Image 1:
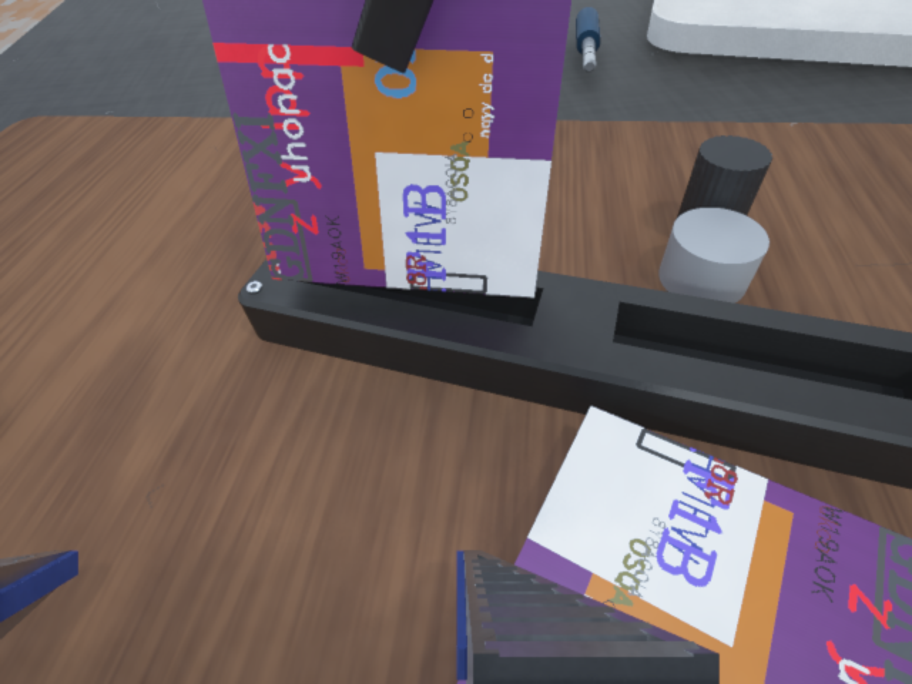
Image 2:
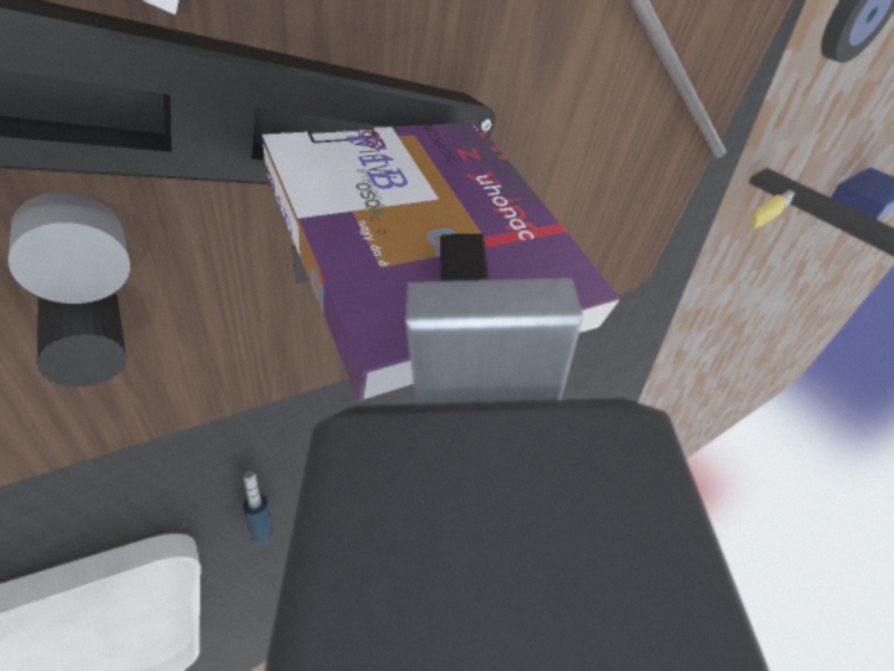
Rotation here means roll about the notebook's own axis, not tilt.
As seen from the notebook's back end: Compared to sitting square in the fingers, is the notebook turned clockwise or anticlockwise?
clockwise

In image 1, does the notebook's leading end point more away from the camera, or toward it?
away

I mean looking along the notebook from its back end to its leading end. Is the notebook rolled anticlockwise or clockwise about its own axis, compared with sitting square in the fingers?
clockwise
